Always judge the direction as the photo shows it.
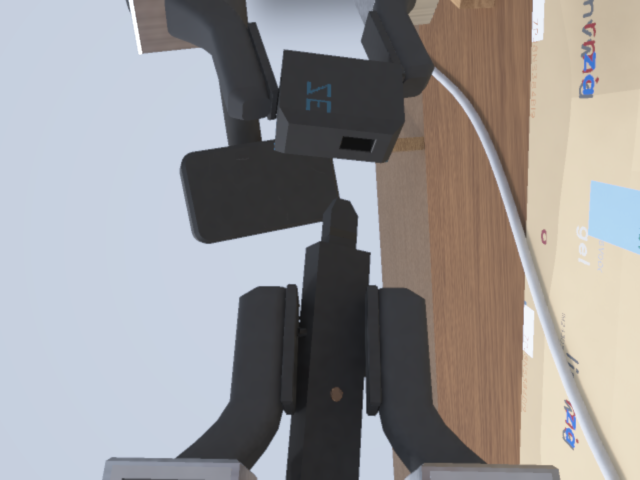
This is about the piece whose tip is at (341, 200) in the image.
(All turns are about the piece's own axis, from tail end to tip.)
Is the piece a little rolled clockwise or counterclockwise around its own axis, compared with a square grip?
Clockwise
